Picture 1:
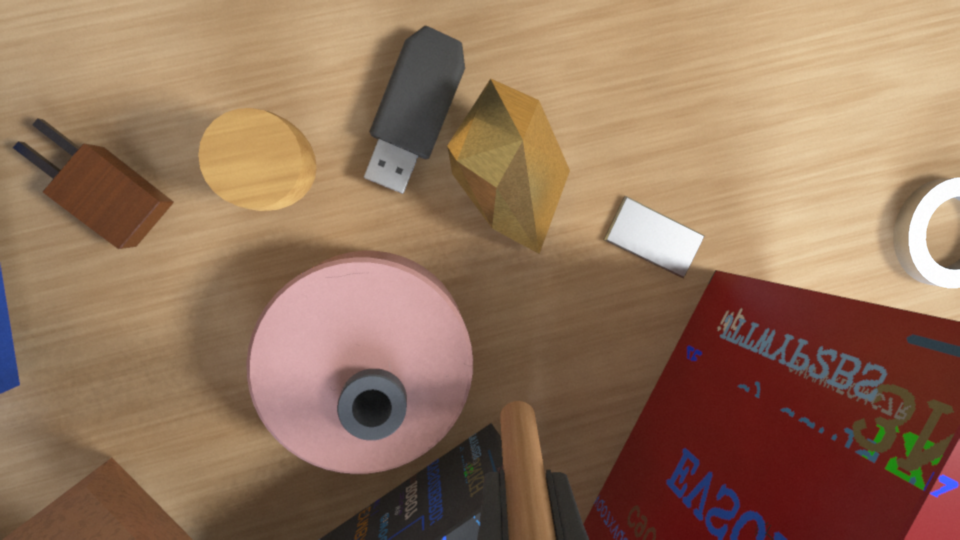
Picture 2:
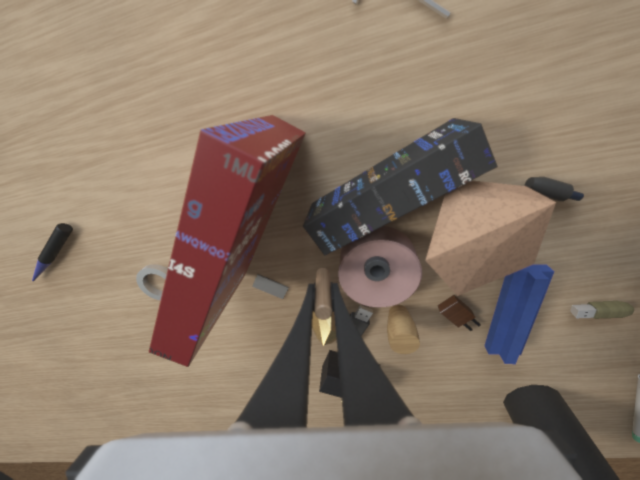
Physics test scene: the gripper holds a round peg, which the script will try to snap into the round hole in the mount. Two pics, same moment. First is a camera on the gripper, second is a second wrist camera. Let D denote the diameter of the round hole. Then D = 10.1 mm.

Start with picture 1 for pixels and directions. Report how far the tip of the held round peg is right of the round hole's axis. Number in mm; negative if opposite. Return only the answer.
36.2

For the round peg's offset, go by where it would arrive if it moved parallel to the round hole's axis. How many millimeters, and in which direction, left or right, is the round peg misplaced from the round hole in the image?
36.2 mm, right

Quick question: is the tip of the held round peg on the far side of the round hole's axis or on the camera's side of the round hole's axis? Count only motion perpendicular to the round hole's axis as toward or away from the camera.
far side

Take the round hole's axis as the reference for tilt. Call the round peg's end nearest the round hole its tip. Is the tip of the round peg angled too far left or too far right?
Too far right

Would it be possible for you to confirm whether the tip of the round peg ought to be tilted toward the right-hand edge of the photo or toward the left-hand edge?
It ought to be tilted toward the left-hand edge.

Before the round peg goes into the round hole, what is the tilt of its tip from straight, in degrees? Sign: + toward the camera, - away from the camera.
+11.0°

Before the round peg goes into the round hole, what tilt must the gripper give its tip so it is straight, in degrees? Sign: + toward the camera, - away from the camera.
-11.0°

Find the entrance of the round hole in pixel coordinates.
[371, 408]

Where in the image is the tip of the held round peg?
[517, 414]

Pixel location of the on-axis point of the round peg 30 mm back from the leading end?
[527, 501]

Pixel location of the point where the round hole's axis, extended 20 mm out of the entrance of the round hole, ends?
[364, 442]

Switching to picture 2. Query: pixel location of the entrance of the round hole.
[377, 271]

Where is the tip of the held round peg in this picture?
[322, 273]

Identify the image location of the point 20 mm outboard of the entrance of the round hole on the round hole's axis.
[379, 290]

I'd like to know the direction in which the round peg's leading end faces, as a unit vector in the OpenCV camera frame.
[-0.02, -0.27, 0.96]

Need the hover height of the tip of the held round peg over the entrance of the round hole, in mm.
6.4 mm

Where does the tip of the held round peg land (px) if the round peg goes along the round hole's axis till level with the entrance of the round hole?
[323, 267]

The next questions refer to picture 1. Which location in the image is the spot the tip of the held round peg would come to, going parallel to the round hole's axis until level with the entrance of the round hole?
[512, 405]
